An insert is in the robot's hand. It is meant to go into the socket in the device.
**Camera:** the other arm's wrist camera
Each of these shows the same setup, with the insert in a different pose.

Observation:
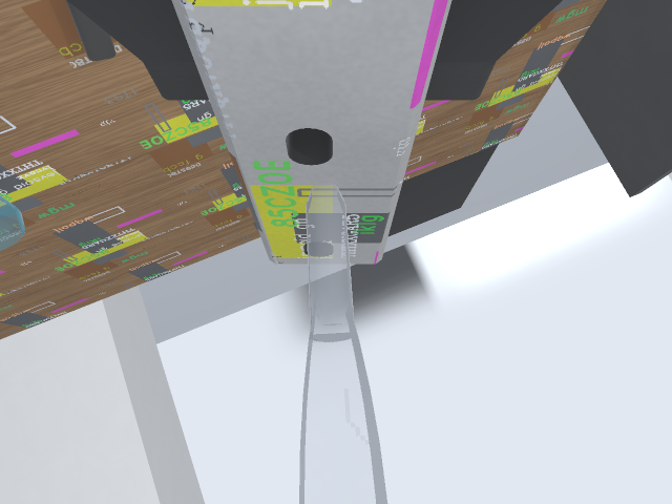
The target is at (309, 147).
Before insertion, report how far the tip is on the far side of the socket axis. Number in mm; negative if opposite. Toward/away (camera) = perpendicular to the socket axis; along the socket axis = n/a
+1.9
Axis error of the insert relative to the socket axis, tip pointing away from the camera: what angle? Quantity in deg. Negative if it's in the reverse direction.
+4
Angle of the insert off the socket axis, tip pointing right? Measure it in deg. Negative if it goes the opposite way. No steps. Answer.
-3
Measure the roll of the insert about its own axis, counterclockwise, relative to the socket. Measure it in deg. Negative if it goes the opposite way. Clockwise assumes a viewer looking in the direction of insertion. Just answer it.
-1
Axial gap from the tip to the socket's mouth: 5.1 mm

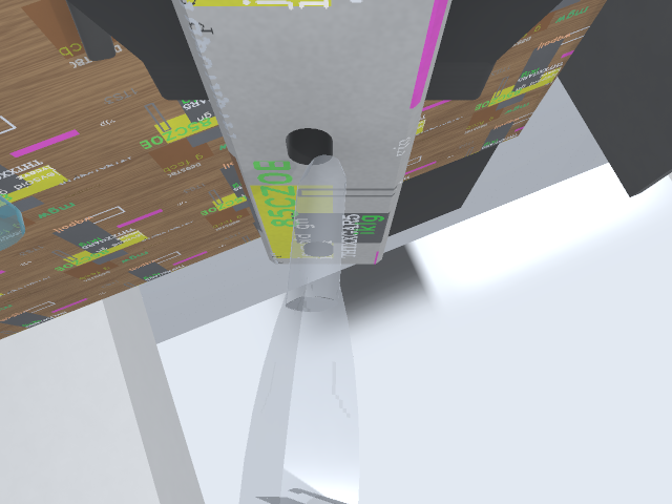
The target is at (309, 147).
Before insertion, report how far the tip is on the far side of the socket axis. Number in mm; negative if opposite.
+0.8
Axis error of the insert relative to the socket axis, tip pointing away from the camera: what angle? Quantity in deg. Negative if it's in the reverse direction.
0
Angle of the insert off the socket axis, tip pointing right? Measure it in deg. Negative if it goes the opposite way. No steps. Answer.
+4
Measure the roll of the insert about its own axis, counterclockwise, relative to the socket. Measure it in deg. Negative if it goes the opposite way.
-26
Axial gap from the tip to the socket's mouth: 1.9 mm

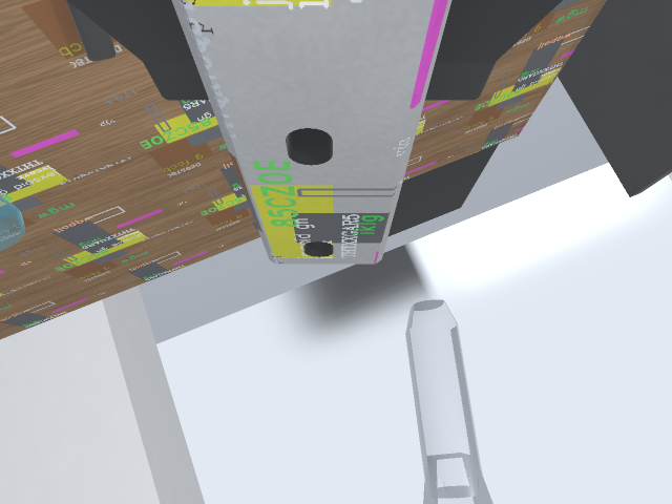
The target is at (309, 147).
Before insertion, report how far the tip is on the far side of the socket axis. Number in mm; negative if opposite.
-2.6
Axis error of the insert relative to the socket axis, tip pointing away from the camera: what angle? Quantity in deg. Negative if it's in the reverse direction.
-2
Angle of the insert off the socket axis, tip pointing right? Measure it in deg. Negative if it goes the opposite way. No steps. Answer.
-5
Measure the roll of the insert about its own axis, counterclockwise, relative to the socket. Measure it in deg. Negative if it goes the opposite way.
0
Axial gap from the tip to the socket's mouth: 20.0 mm

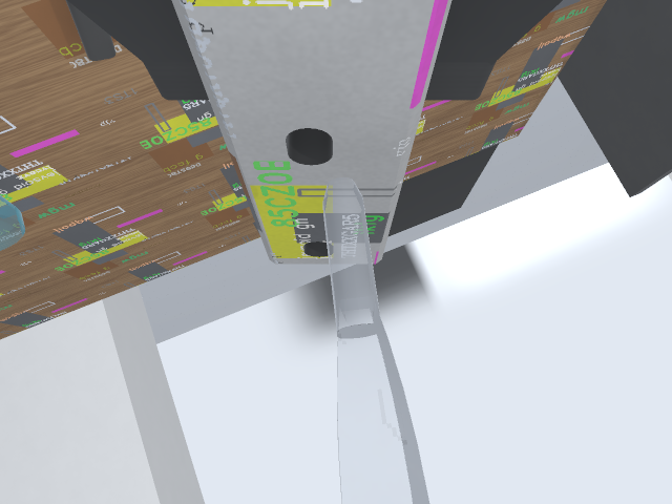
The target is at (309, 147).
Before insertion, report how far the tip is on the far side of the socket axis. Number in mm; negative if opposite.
+0.6
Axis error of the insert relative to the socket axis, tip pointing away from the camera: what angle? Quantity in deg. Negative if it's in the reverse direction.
+1
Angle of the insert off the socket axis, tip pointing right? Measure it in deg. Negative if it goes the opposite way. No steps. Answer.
-6
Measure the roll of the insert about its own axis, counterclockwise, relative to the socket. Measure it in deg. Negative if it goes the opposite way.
0
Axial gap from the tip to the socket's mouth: 4.9 mm
